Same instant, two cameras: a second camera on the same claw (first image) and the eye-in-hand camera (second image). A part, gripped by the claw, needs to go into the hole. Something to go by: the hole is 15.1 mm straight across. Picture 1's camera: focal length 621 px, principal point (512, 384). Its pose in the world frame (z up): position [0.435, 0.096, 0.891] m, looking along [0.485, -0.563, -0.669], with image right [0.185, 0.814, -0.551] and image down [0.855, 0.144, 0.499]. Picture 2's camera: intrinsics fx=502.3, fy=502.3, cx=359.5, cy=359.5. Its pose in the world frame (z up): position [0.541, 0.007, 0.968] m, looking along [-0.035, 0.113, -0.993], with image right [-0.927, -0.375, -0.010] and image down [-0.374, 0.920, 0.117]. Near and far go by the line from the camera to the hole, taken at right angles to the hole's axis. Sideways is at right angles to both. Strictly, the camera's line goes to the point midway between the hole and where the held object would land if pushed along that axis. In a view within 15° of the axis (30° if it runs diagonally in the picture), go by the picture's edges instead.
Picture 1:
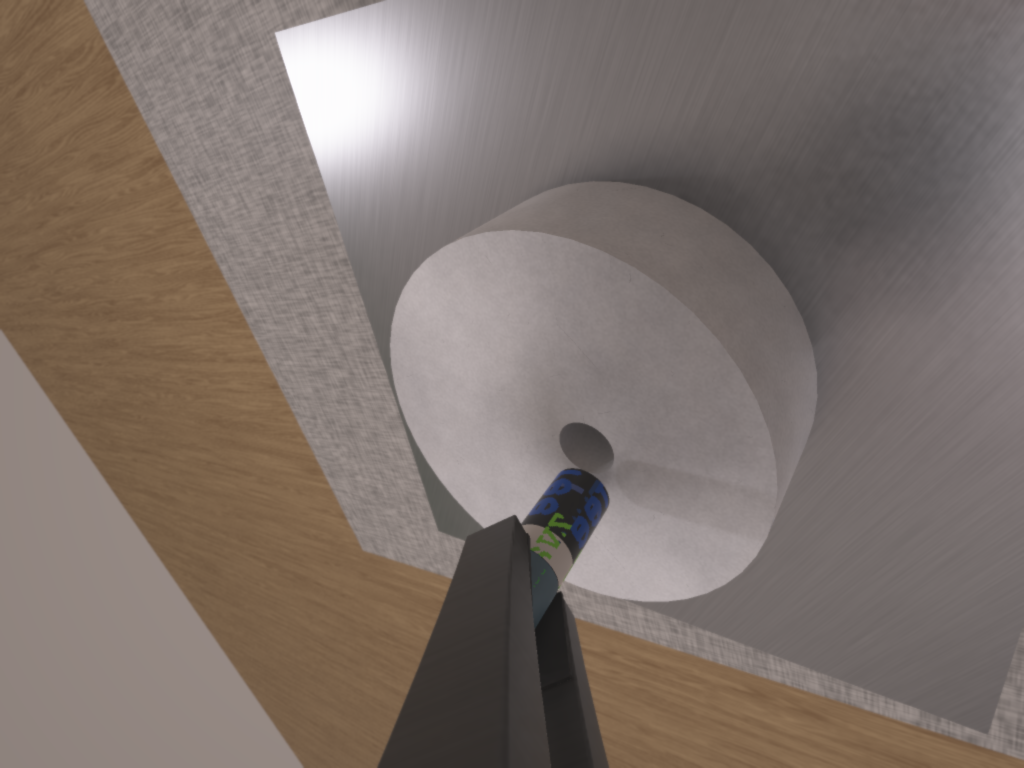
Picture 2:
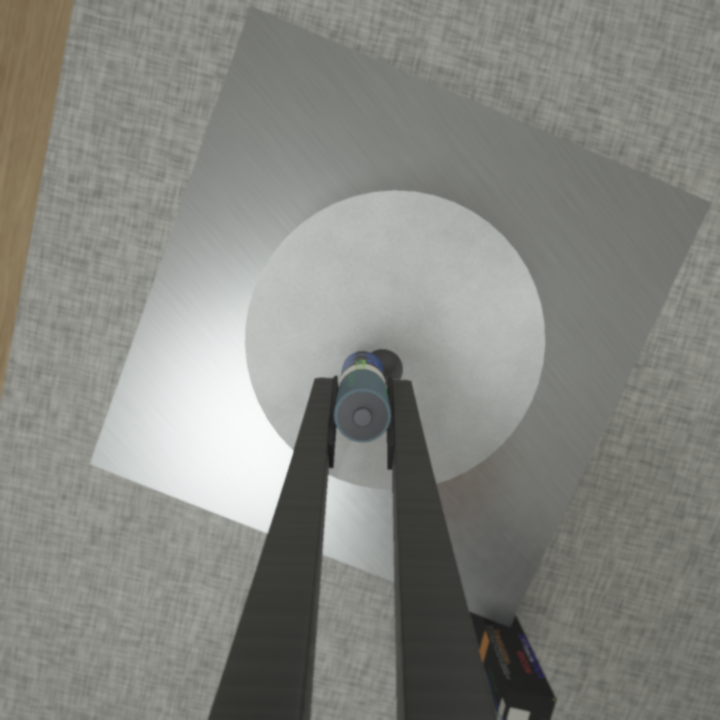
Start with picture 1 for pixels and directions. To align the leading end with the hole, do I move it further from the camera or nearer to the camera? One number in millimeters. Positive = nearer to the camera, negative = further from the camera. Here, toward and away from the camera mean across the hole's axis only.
4

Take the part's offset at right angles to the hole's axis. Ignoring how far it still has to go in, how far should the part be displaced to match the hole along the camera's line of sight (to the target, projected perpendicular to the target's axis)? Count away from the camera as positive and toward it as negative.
-4 mm

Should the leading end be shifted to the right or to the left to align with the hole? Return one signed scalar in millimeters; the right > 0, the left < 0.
-6

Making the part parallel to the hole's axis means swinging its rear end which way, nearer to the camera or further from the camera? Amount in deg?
Further, 4.6°

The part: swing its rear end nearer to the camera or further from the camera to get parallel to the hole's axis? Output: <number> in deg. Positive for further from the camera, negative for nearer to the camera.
4.6
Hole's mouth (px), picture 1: (586, 448)
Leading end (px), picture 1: (582, 491)
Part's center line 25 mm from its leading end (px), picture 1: (534, 562)
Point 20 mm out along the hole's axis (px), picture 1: (544, 499)
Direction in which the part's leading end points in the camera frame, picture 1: [0.49, -0.47, 0.73]
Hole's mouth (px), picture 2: (382, 369)
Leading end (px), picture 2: (362, 370)
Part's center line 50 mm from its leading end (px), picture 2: (362, 416)
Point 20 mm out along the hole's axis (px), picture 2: (384, 378)
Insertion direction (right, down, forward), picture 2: [0.01, -0.12, 0.99]
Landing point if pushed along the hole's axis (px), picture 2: (362, 367)
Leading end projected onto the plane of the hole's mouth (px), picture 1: (597, 472)

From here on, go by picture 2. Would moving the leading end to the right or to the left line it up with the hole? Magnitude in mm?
Right, 7 mm

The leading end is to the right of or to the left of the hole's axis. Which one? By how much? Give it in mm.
Left, 7 mm
